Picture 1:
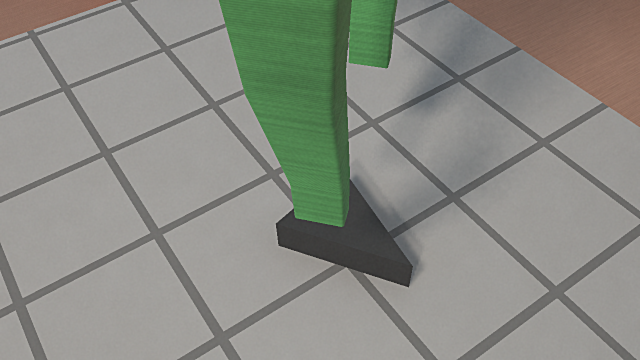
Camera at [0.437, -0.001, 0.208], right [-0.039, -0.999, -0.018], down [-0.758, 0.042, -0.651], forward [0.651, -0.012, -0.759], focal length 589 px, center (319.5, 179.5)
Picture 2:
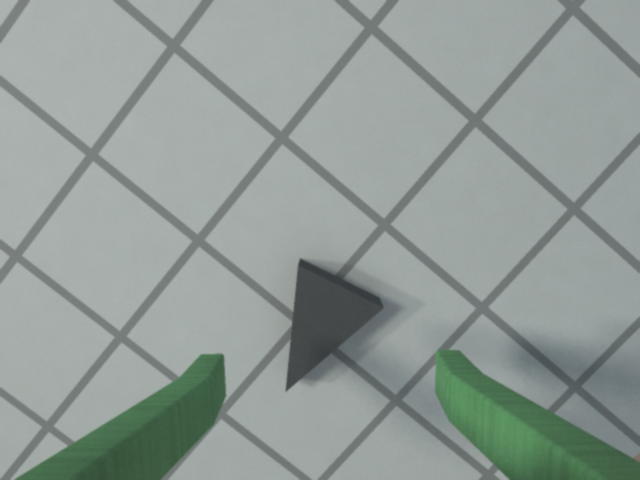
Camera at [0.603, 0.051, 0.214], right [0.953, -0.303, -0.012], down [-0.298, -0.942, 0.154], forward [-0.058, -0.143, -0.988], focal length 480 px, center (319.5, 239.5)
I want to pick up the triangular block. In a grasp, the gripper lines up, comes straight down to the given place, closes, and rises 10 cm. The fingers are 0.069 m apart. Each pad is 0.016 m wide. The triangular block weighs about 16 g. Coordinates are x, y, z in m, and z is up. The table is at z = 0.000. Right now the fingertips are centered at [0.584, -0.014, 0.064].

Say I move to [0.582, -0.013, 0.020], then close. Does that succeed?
No

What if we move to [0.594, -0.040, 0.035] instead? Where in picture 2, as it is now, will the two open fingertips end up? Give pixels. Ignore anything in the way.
[285, 394] and [460, 391]

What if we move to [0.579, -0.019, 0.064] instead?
[214, 393] and [423, 390]

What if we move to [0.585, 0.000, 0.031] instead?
[232, 305] and [408, 302]

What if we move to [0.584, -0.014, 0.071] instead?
[220, 385] and [439, 381]

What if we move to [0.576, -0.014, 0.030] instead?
[224, 344] and [396, 341]
